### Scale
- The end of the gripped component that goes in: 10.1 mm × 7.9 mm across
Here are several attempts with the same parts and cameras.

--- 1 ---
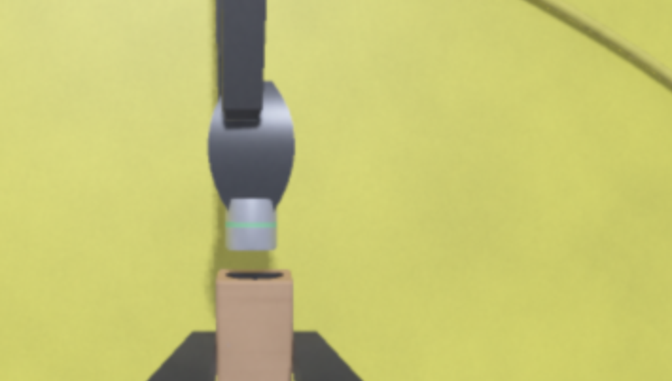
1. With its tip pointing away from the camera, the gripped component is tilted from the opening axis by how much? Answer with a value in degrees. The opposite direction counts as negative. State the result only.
-5
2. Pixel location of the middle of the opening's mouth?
(254, 274)
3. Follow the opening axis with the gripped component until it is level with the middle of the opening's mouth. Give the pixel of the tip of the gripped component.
(251, 275)
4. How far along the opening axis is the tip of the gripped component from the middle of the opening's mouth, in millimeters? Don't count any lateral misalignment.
5.3 mm

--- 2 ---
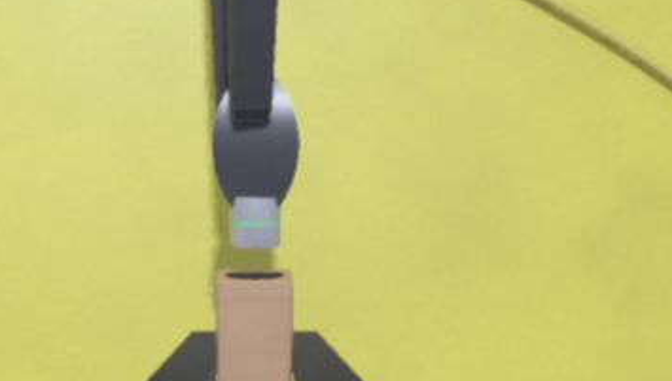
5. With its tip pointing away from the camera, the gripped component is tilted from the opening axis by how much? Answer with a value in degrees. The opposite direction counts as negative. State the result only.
0
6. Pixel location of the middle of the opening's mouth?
(254, 274)
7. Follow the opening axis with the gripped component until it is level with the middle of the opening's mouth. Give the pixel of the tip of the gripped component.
(255, 274)
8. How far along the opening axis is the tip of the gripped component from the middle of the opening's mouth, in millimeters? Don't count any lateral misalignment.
5.8 mm

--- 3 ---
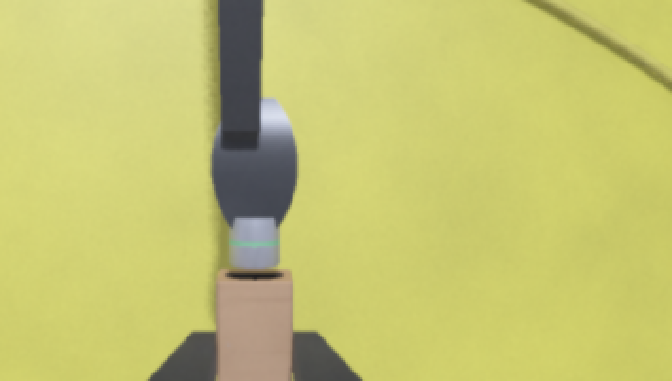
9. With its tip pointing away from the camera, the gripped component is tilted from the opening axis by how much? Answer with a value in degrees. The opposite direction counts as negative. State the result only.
0
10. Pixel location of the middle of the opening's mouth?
(254, 274)
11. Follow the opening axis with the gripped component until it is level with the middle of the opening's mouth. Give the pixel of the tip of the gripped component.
(254, 274)
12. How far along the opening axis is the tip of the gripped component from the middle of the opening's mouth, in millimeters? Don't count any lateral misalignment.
1.9 mm

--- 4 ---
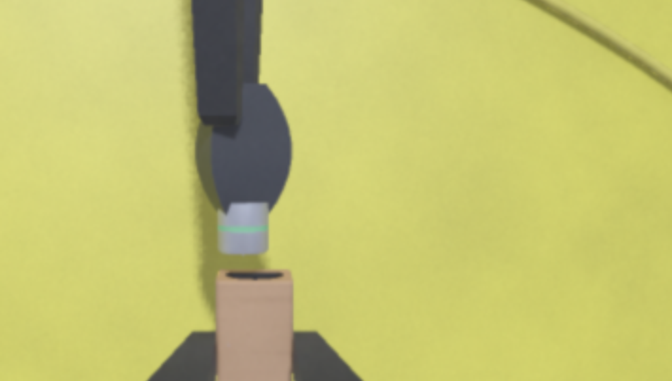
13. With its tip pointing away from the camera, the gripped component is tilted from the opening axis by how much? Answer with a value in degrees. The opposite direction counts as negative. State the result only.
0
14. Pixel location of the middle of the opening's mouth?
(254, 274)
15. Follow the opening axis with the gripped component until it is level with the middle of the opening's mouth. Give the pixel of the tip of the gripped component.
(243, 274)
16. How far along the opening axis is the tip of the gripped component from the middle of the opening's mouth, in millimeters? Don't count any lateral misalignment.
4.8 mm

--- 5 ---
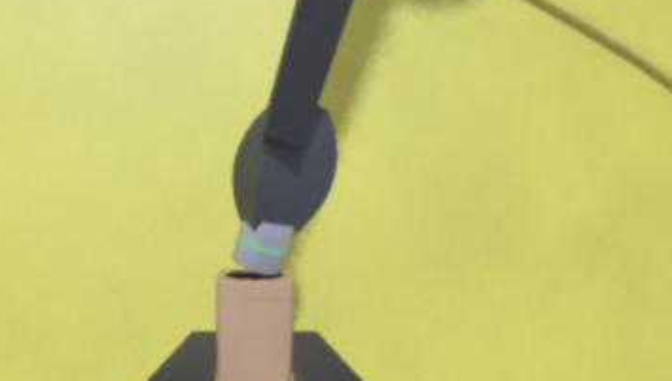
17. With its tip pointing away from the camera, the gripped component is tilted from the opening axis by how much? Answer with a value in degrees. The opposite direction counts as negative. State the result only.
8
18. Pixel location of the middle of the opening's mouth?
(254, 274)
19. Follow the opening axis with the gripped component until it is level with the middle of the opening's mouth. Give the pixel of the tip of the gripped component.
(255, 277)
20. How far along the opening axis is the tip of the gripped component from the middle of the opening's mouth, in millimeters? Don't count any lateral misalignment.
2.5 mm

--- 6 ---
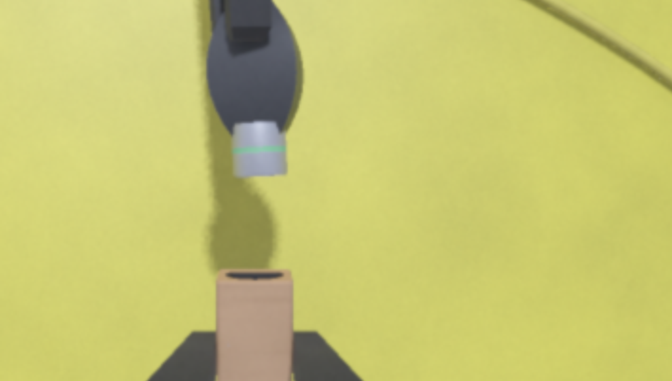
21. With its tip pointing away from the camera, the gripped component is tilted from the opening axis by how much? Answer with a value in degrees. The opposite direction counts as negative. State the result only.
-3
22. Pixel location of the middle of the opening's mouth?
(254, 274)
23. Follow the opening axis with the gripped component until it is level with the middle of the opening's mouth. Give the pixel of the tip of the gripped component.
(260, 281)
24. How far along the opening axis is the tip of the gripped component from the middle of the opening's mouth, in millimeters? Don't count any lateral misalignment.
19.7 mm

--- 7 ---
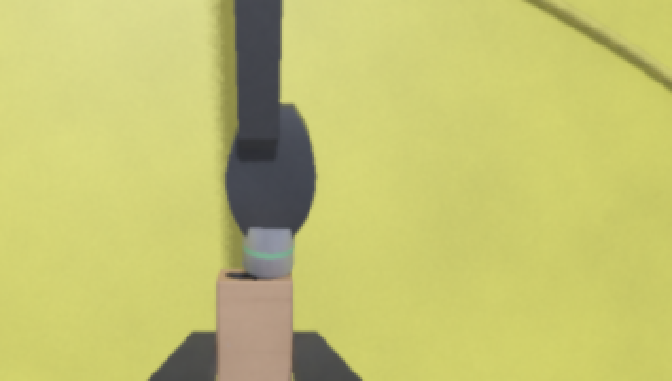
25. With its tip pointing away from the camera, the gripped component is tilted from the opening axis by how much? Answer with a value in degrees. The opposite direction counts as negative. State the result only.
17
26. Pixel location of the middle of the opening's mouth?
(254, 274)
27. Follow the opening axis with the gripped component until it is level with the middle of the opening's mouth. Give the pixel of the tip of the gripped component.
(268, 274)
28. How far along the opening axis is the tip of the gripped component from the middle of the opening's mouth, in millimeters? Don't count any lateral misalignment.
1.5 mm

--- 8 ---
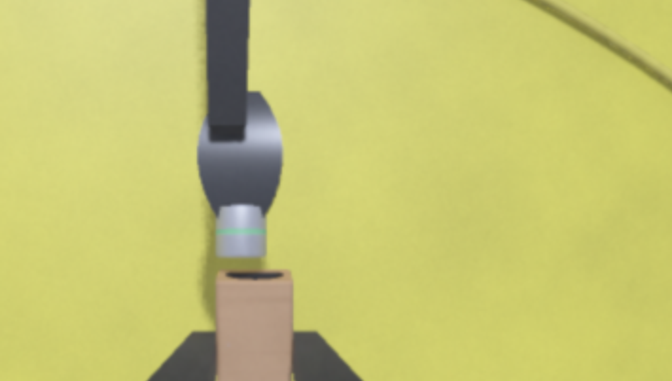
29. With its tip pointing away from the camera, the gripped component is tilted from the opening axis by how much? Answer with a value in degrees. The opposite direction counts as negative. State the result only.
-10
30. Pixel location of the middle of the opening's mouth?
(254, 274)
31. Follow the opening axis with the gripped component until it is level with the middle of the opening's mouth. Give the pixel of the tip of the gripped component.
(241, 274)
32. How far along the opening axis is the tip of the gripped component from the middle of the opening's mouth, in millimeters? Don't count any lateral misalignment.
3.5 mm
